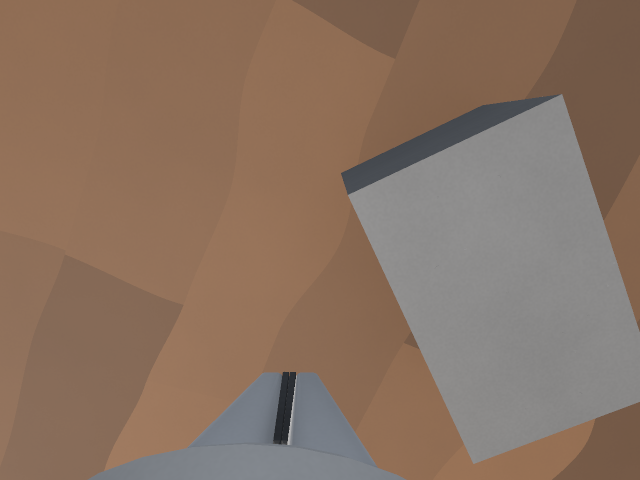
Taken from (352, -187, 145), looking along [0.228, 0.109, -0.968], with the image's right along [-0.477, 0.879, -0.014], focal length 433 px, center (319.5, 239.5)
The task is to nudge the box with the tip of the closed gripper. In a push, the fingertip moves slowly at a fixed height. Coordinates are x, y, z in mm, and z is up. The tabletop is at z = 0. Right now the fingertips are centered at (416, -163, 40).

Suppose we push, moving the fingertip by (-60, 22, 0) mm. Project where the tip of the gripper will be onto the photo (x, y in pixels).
(480, 235)

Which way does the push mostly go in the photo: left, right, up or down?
right

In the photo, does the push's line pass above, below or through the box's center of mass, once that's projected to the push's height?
Above it

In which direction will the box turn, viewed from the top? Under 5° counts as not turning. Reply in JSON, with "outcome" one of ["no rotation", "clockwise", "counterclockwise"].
{"outcome": "clockwise"}

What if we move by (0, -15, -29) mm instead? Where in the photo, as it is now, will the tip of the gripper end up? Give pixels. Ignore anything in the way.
(256, 313)

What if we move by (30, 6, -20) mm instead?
(269, 426)

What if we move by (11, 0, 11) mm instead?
(266, 440)

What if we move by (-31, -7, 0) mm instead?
(322, 276)

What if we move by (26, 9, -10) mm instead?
(279, 440)

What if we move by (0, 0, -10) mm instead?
(292, 363)
